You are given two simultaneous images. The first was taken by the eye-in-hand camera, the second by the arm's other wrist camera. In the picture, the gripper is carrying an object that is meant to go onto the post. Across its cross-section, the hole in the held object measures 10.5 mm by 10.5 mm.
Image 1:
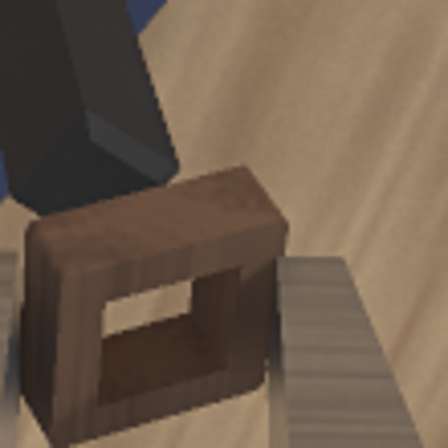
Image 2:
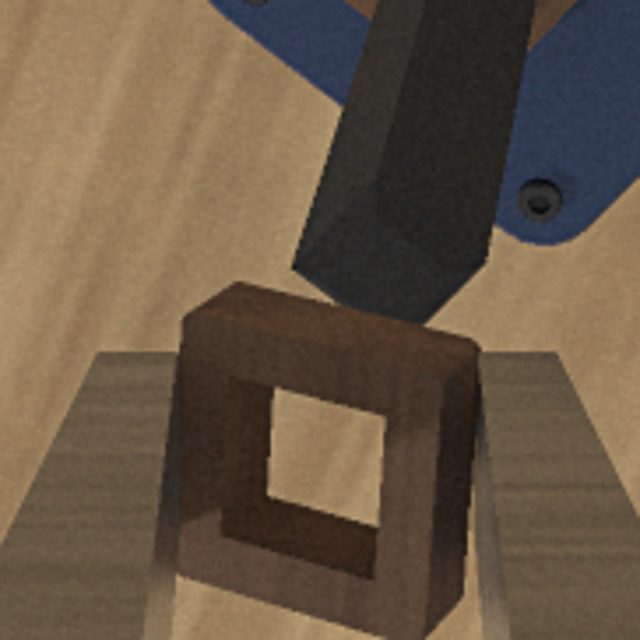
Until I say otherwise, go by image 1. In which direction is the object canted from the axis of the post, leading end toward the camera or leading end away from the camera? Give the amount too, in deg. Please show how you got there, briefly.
Leading end at [130, 278]
10 mm back along its center line: [190, 372]
If it were straight, that would be at [151, 356]
The difference has a component of 30.6 px away from the camera
At about 11.7 px/mm, that's 30.6 / 11.7 = 2.6 mm
Its rear end leans asin(2.6 / 10) = 15° that way, so its leading end points toward the camera
So: toward, 15°
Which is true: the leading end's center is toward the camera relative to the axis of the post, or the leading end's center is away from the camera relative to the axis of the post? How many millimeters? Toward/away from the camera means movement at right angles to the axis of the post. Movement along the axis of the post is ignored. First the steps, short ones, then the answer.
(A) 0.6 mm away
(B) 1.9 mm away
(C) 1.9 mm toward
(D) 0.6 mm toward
Image 1: leading end at [130, 278], post at [98, 193]
Image 2: leading end at [346, 438], post at [384, 277]
Let g be the gap along the axis, d the offset away from image 1's camera, and s the offset to the right in image 1
s ≈ 0.6 mm
In image 1 it looks 6.5 mm out along the axis: 0.52 g + 0.85 d = 6.5
In image 2 it looks 10.2 mm out along the axis: 0.55 g - 0.75 d + 0.36 s = 10.2
Solving: g = 15.6 mm, d = -1.9 mm
So: C
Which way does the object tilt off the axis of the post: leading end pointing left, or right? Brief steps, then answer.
Leading end at [130, 278]
10 mm back along its center line: [190, 372]
If it were straight, that would be at [151, 356]
The difference has a component of 34.3 px right
At about 14.46 px/mm, that's 34.3 / 14.46 = 2.4 mm
Its rear end leans asin(2.4 / 10) = 14° that way, so its leading end points left
So: left
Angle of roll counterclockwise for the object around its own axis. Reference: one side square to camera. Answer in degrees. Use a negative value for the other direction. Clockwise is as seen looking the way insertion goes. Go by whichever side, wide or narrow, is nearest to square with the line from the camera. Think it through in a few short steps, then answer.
Across its leading end, its midline runs from [19, 309] to [236, 249]
Square to the camera, that would run from [29, 344] to [230, 213]
So it's rolled about 27° clockwise
So: -27
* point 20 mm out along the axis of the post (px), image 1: [136, 334]
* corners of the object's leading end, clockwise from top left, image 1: [23, 218], [249, 160], [224, 332], [15, 392]
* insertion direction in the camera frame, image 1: [-0.16, -0.57, 0.81]
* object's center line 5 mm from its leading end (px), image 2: [310, 469]
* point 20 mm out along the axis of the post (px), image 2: [337, 456]
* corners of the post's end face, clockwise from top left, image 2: [376, 216], [453, 275], [393, 337], [316, 279]
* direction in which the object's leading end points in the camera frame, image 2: [0.44, -0.14, 0.89]
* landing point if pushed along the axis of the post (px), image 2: [382, 301]
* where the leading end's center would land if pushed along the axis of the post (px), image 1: [100, 172]
